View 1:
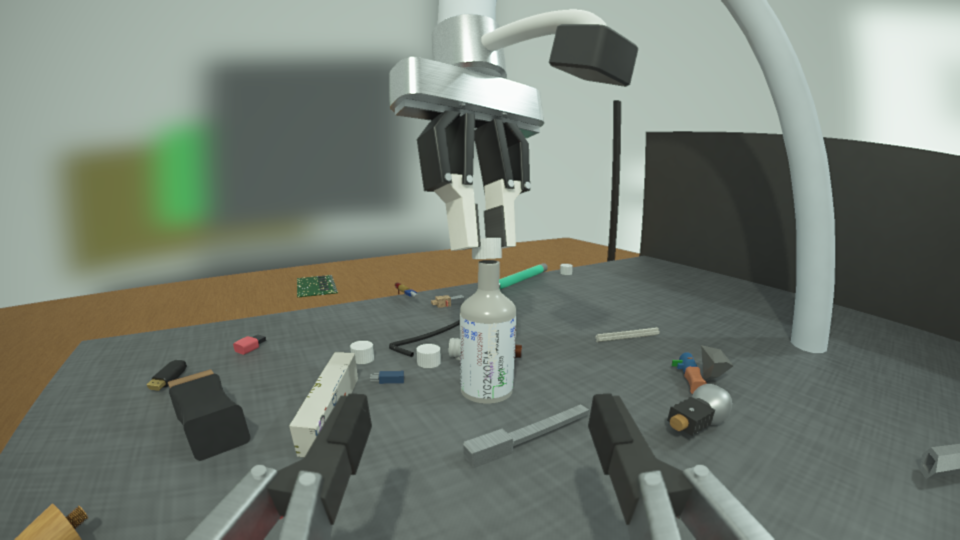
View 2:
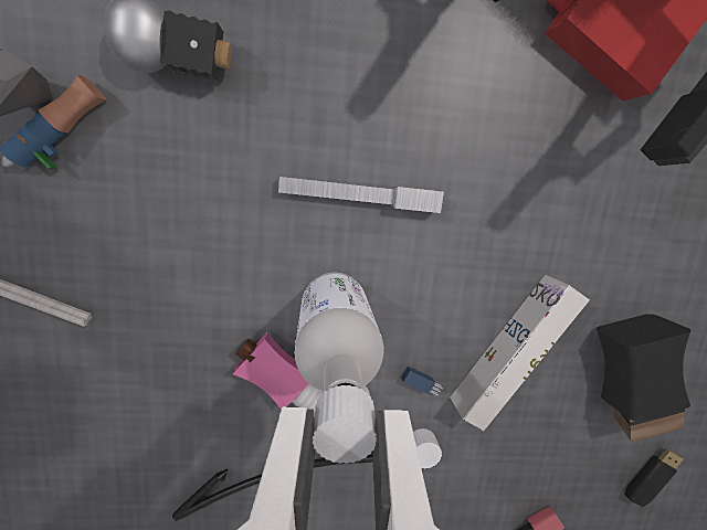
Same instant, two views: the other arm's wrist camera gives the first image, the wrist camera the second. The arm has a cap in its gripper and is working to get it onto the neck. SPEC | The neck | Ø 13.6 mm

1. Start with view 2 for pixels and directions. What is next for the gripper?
Swing the cap's back end 4.9 degrees to the right and 10.3 degrees nearer to the camera, pivoting on its leading end. Move the cap 2.2 mm nearer to the camera. Then guide it straight on.
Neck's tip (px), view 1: x=488, y=262
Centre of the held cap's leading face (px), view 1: x=487, y=258
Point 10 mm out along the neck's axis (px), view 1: x=489, y=246
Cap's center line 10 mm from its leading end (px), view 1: x=486, y=242
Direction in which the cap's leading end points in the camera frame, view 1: [0.05, 1.00, 0.05]
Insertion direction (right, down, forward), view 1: [-0.01, 0.97, 0.24]
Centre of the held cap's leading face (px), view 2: x=344, y=407
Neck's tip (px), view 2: x=344, y=398
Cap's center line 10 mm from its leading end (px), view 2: x=344, y=433
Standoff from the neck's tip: 2.0 mm
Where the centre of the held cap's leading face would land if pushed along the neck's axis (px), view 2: x=344, y=404
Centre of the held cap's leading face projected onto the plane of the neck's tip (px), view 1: x=486, y=261
